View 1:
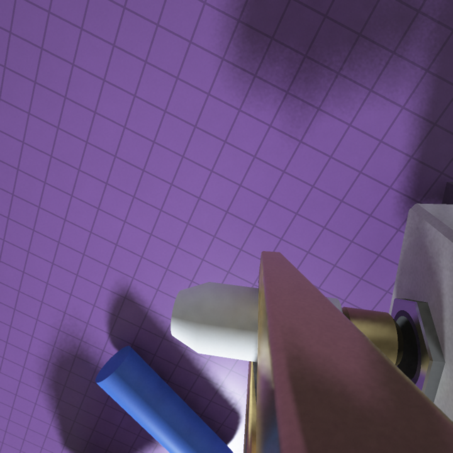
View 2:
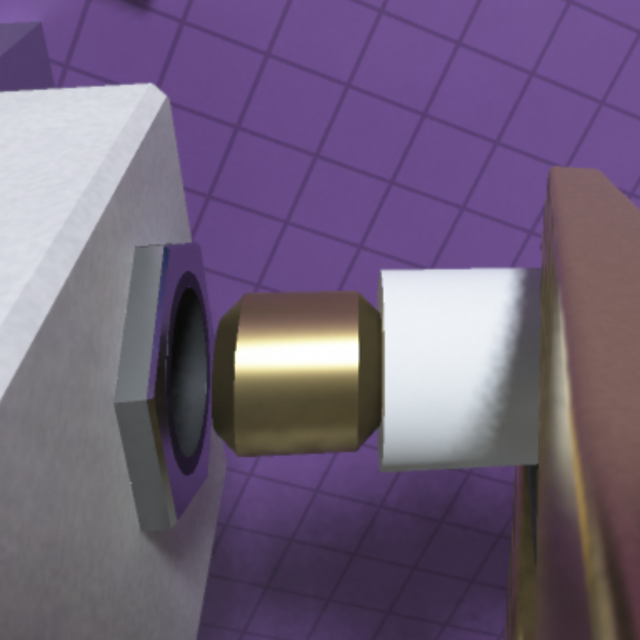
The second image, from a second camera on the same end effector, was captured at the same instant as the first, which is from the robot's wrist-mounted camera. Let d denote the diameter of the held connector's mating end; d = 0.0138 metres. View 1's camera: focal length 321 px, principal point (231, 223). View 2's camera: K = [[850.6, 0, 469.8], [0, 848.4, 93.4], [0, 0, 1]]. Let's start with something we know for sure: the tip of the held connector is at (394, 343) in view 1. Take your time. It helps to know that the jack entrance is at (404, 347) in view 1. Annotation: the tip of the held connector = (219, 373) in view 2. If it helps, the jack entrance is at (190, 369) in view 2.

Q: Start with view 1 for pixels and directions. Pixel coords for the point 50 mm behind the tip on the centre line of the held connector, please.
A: (188, 314)
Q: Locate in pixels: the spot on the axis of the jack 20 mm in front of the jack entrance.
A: (318, 340)
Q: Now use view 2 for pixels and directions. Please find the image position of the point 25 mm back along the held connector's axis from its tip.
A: (500, 363)
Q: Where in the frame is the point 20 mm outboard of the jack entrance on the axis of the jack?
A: (419, 347)
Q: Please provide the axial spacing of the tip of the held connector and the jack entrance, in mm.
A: 2.4 mm
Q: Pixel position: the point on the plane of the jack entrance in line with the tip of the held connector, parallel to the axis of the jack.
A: (191, 376)
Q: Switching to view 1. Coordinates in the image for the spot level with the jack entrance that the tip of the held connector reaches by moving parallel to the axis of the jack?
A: (405, 344)
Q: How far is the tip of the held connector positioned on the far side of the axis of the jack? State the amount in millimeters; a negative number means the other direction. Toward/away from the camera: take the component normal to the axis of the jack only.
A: -0.4
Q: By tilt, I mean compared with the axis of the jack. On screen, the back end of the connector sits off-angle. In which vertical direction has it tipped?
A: Up
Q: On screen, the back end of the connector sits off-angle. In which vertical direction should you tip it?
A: Down
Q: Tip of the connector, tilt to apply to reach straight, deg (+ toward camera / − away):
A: 3°
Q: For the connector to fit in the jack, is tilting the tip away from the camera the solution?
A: No
